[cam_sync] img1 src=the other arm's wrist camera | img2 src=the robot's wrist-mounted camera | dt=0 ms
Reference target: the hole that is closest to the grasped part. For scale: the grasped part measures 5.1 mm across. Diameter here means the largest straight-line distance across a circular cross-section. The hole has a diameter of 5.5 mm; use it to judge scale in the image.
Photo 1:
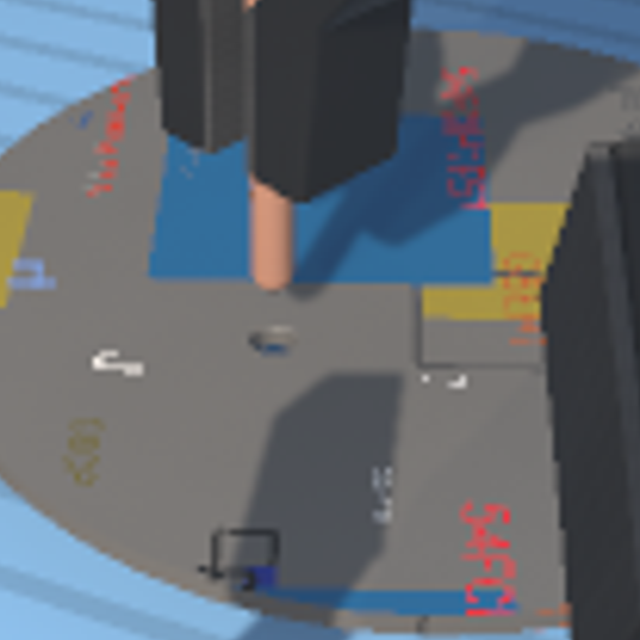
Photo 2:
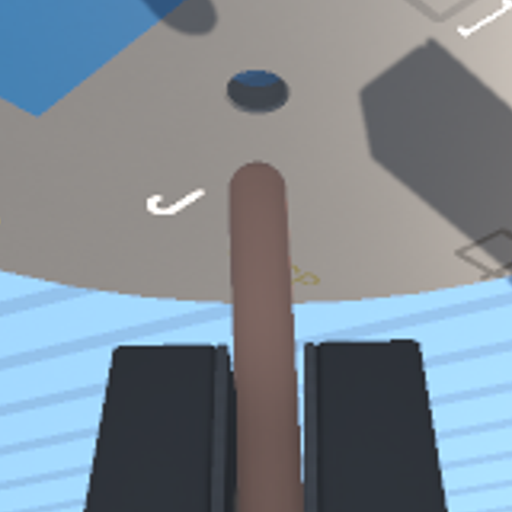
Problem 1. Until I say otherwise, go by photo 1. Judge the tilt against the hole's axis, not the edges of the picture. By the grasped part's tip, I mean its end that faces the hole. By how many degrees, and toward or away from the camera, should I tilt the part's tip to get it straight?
4 degrees, toward the camera.

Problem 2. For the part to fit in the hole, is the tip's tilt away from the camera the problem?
Yes

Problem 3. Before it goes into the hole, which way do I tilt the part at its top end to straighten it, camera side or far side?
Far side
